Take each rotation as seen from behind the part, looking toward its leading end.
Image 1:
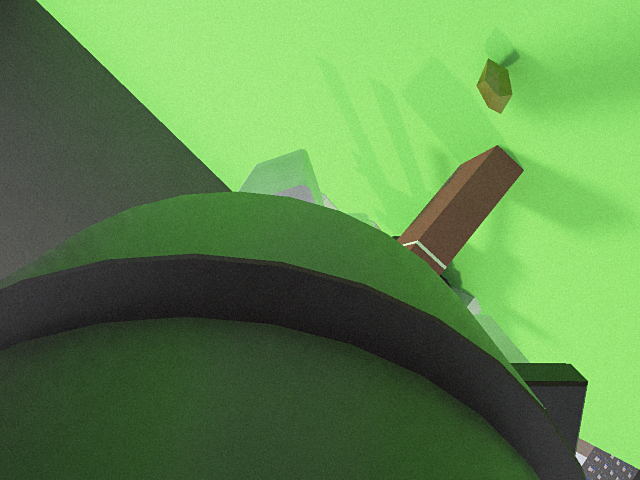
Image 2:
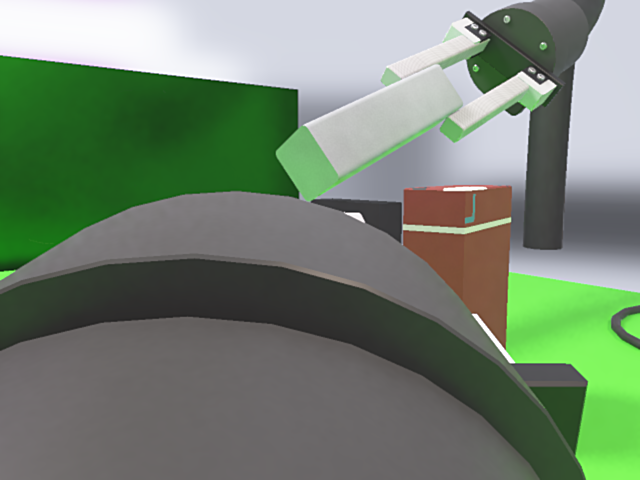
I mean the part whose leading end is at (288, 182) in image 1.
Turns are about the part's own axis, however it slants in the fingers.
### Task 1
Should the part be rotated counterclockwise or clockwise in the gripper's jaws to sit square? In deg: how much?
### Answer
19.8° clockwise
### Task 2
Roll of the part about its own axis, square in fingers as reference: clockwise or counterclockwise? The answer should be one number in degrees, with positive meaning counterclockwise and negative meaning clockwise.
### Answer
19.8
